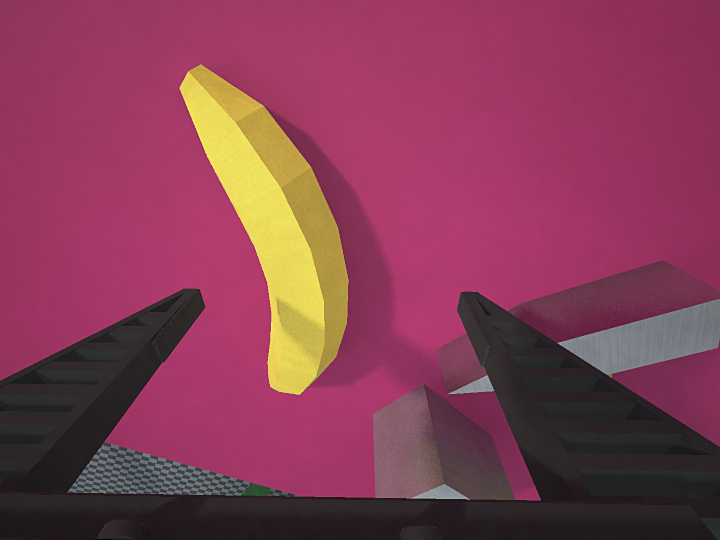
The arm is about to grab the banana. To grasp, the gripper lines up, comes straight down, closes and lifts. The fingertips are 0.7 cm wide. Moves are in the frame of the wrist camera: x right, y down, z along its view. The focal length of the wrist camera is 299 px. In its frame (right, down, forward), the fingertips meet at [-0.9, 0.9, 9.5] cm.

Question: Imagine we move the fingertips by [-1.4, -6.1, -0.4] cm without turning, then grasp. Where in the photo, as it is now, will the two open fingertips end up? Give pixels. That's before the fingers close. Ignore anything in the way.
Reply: [149, 98] and [415, 100]

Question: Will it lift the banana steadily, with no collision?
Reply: No

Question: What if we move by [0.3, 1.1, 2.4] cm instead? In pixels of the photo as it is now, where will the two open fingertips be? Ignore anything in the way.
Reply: [242, 320] and [446, 322]

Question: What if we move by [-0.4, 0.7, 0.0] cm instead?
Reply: [191, 320] and [446, 324]

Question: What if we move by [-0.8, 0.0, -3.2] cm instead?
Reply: [84, 312] and [468, 316]
